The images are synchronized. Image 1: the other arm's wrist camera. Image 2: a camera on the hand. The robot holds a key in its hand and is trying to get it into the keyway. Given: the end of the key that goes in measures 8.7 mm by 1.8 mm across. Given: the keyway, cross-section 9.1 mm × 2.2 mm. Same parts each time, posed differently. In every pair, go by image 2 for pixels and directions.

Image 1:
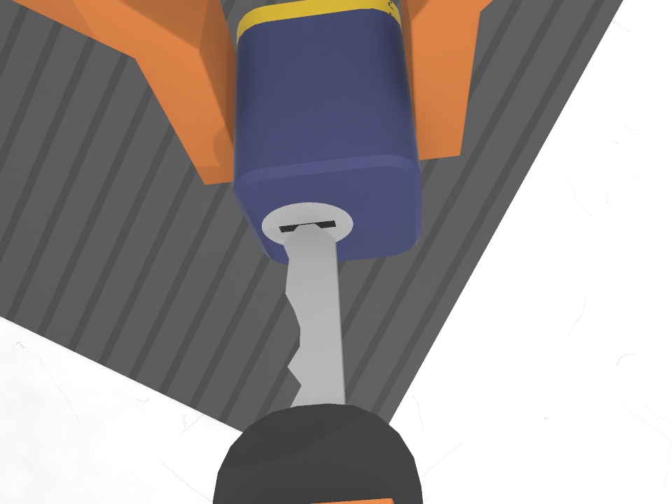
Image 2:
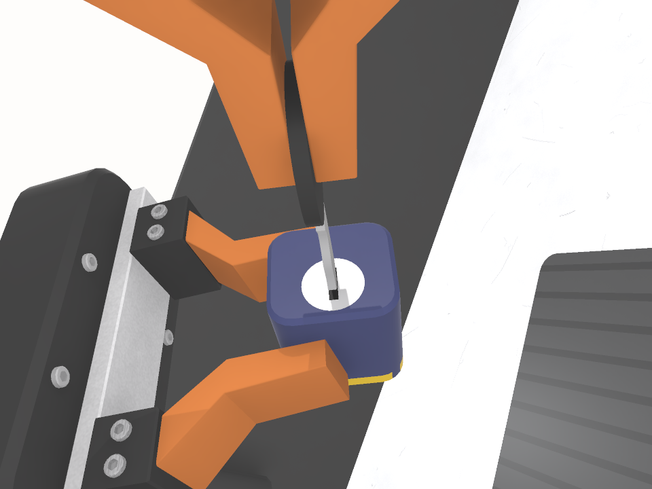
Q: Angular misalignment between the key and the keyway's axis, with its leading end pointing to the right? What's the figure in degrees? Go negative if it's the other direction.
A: 0

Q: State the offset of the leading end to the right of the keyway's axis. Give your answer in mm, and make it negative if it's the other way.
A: 0.0

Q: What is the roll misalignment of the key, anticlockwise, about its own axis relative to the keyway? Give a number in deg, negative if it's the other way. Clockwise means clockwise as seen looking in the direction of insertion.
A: 0

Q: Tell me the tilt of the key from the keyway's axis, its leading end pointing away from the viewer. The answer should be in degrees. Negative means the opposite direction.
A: 0

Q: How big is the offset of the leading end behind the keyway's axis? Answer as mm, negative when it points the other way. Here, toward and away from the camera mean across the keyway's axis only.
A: 0.0
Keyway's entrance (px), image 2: (332, 283)

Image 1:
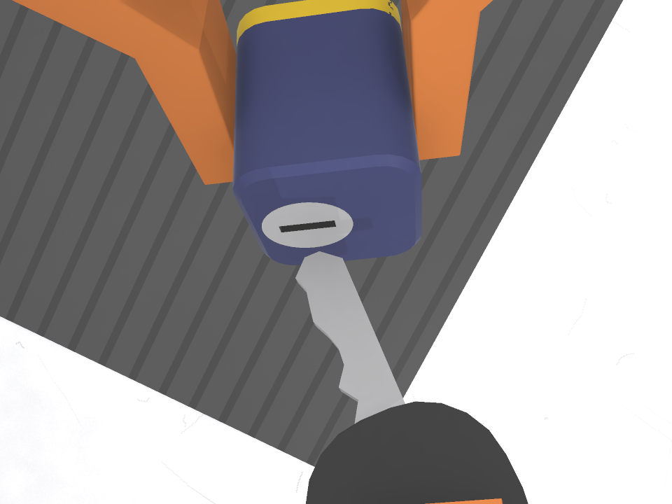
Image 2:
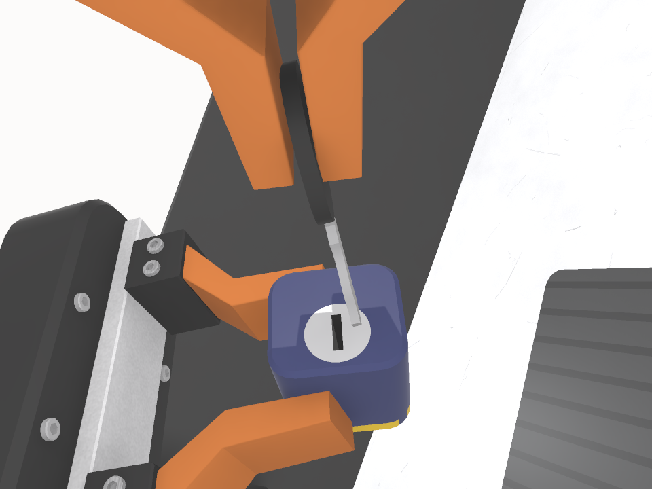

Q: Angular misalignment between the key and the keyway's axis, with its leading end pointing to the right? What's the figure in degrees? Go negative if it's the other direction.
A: +4

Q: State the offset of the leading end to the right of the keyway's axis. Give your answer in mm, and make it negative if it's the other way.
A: +4.6

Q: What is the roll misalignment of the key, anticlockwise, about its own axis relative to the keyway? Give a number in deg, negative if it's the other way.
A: +4

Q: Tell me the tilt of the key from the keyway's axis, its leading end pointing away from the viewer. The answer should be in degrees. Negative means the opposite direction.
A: -18
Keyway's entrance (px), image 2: (337, 332)

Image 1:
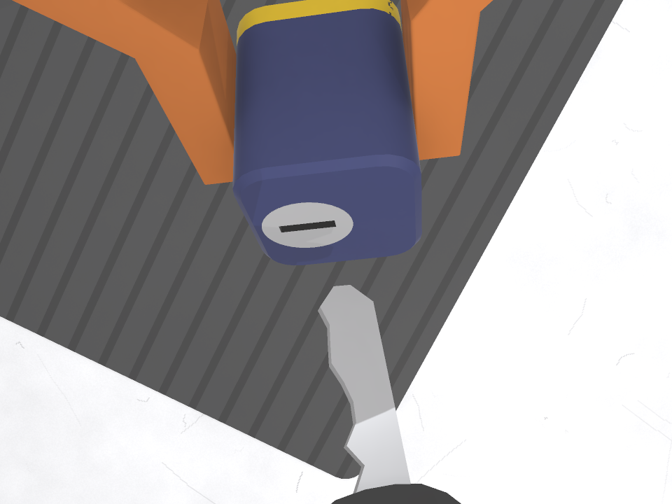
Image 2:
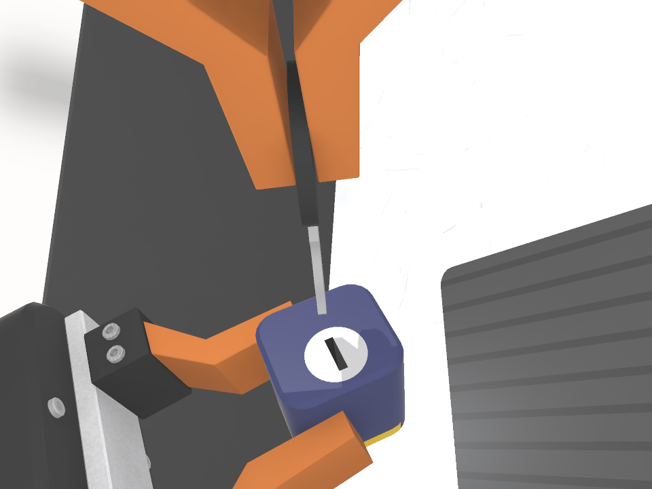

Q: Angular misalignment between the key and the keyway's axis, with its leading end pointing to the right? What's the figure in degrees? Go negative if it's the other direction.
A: -3

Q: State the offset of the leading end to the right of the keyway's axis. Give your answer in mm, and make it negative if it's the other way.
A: -1.2

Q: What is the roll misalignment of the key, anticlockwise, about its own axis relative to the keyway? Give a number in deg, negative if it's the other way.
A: -19

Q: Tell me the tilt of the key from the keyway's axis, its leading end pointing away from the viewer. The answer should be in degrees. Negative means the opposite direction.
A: -7

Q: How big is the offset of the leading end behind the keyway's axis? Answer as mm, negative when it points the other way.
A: +4.6
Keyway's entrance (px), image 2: (335, 353)

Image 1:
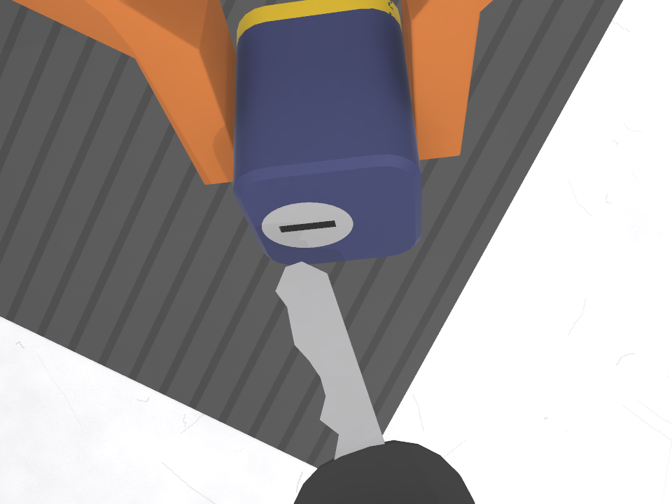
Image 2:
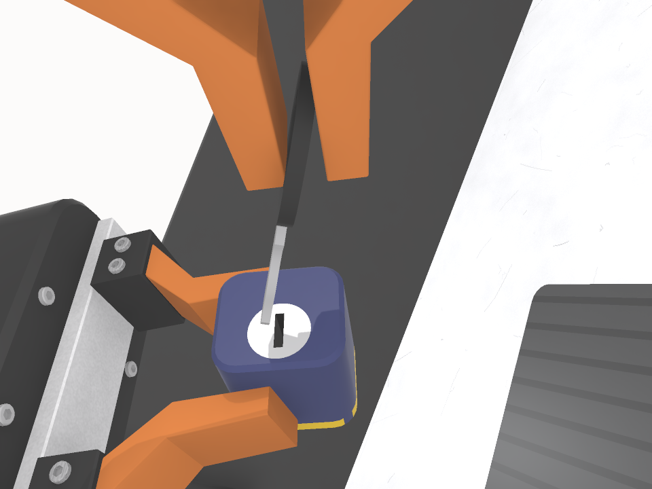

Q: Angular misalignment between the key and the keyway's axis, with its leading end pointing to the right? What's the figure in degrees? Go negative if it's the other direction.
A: -21

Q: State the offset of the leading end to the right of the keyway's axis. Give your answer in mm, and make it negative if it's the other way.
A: -2.2

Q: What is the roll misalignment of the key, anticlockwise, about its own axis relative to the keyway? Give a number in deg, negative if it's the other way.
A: -1

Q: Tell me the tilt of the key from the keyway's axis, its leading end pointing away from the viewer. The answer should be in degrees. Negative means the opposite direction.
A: -8

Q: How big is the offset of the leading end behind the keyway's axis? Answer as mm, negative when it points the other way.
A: -1.4
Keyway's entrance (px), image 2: (279, 330)
